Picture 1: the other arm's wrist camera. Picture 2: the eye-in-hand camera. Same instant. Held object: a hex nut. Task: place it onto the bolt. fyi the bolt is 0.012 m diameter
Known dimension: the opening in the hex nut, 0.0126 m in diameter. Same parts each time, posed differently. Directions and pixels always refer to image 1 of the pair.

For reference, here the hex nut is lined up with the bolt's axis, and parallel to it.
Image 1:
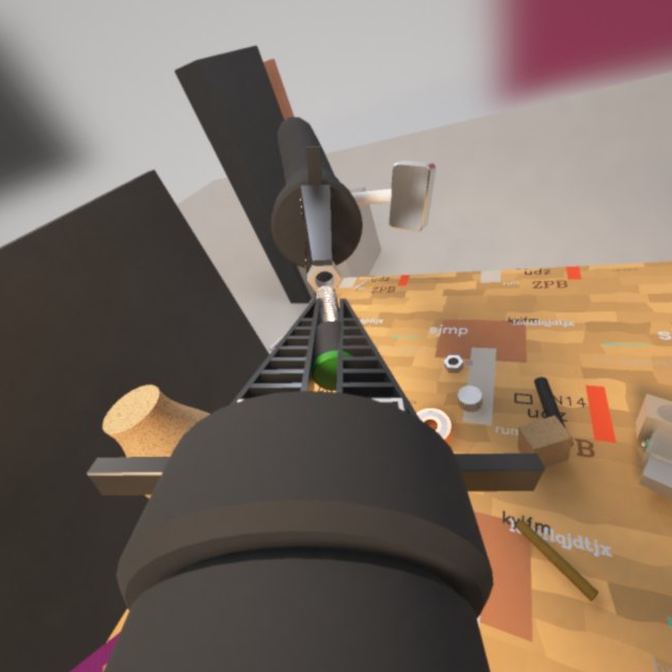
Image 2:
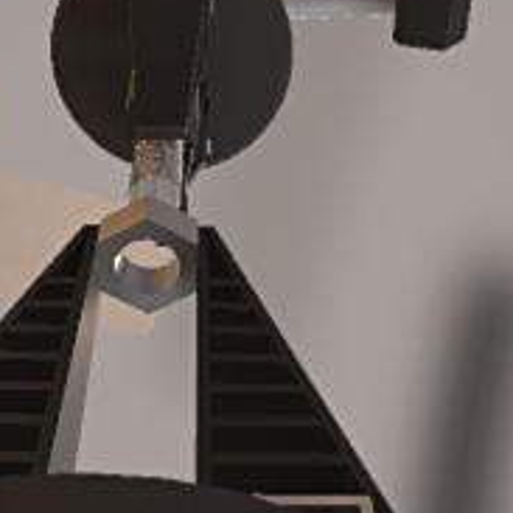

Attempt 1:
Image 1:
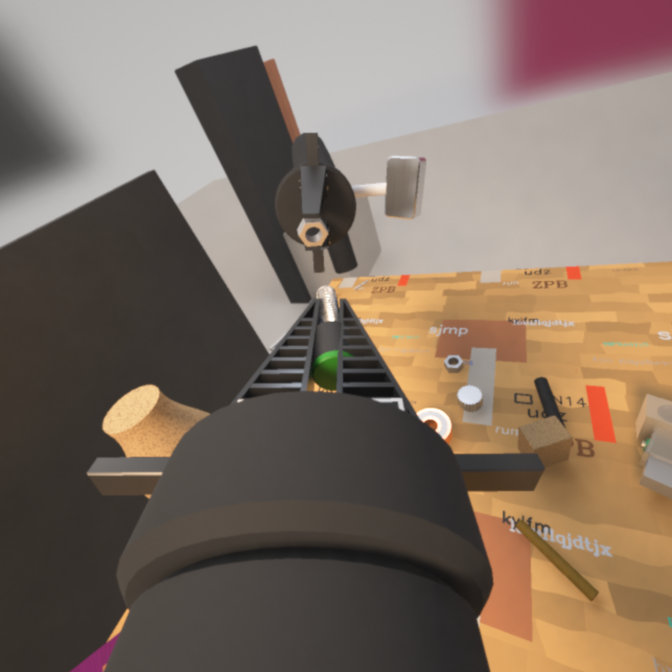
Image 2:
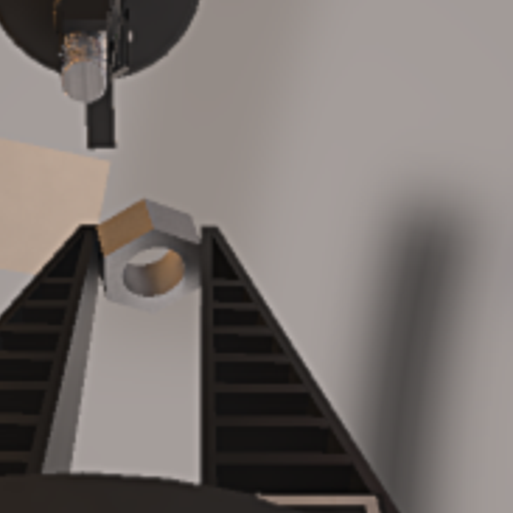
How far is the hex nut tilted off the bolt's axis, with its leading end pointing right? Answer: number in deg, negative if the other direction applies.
5.3

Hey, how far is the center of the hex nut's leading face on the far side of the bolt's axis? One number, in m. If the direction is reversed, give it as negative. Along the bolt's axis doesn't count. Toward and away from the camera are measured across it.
-0.0135

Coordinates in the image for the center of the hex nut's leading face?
(313, 234)

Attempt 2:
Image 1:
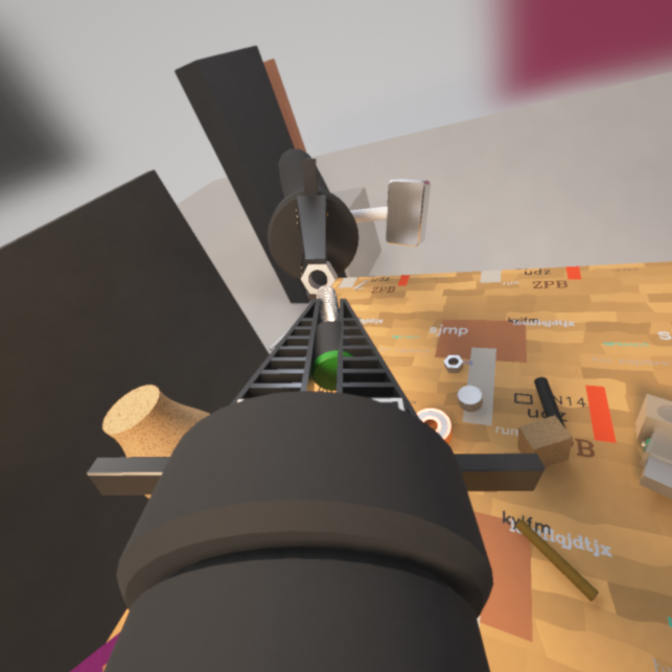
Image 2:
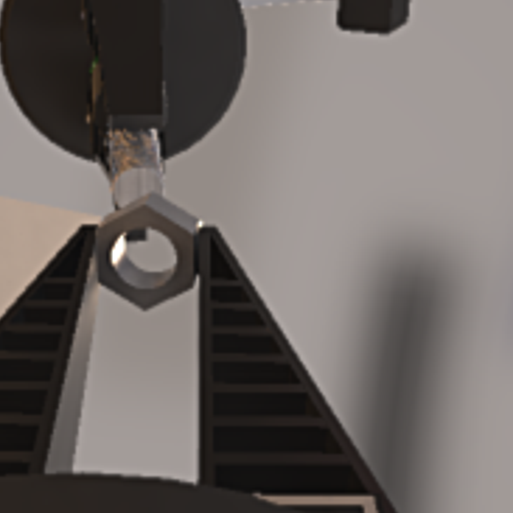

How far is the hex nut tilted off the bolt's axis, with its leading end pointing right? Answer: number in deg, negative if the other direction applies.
-12.3

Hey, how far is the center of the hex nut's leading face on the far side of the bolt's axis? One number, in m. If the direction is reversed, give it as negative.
-0.0026

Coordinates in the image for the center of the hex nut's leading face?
(317, 279)

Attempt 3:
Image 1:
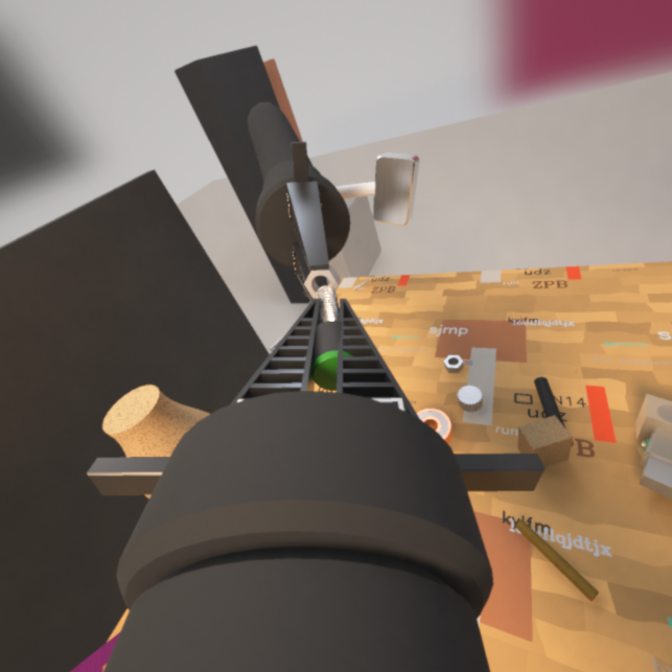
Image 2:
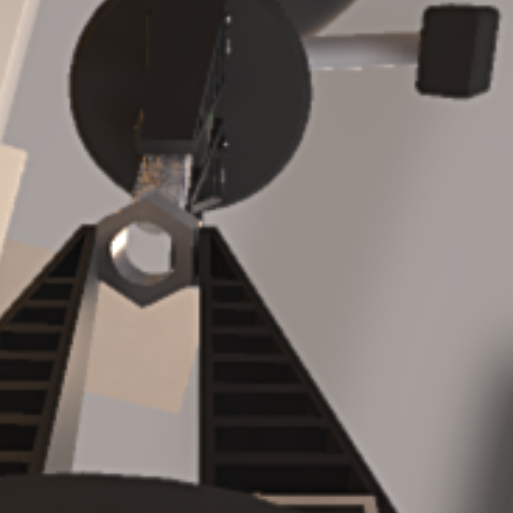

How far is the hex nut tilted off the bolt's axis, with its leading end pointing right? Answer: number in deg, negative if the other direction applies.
-13.4

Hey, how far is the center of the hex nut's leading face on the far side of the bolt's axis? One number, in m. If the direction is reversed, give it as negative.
-0.0006

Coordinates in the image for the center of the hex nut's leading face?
(321, 285)

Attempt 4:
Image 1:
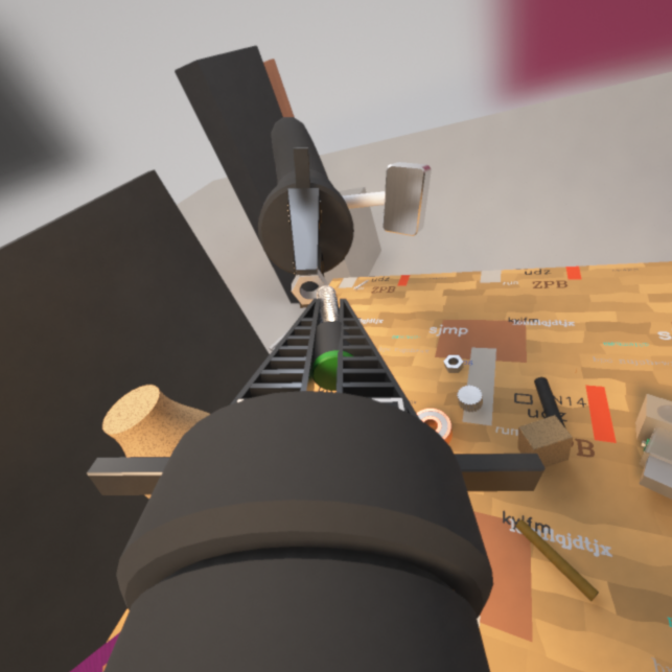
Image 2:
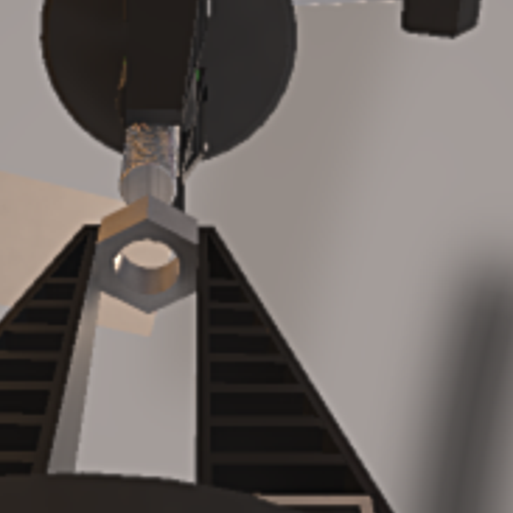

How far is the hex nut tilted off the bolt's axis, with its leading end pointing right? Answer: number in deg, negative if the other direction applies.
0.0

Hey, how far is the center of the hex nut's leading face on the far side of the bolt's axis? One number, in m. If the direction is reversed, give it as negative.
-0.0007

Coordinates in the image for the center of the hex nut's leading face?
(309, 290)
